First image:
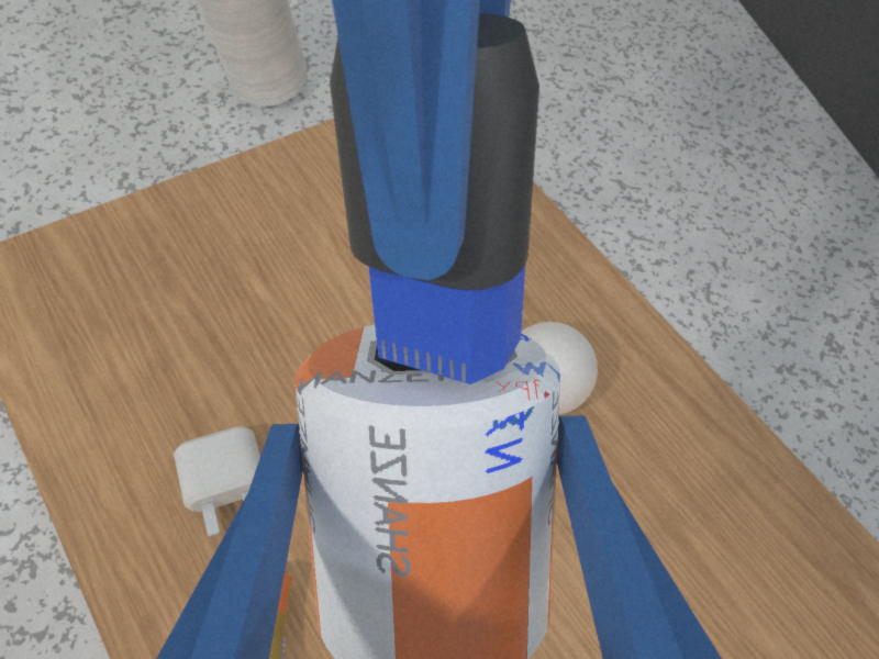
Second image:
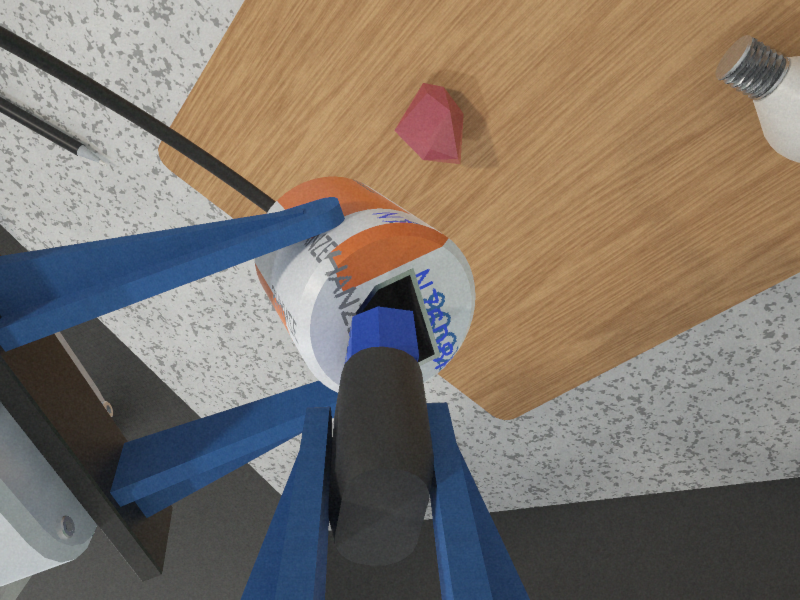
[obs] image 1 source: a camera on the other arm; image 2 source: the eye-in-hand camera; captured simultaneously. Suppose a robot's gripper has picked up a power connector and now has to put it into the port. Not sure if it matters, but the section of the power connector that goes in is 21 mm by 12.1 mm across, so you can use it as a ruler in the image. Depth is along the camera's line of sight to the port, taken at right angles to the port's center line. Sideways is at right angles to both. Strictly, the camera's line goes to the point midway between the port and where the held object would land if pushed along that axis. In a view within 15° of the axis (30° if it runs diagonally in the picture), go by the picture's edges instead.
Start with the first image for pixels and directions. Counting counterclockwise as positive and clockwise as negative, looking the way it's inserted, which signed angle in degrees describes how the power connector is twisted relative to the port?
-26°

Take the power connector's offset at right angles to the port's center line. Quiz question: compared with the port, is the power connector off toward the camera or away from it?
Toward it

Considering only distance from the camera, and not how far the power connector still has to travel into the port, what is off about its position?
It is too close to the camera

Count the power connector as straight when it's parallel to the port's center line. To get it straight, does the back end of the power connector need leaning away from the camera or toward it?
Away from the camera

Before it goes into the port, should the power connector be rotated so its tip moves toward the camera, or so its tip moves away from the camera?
It should be rotated so its tip moves toward the camera.
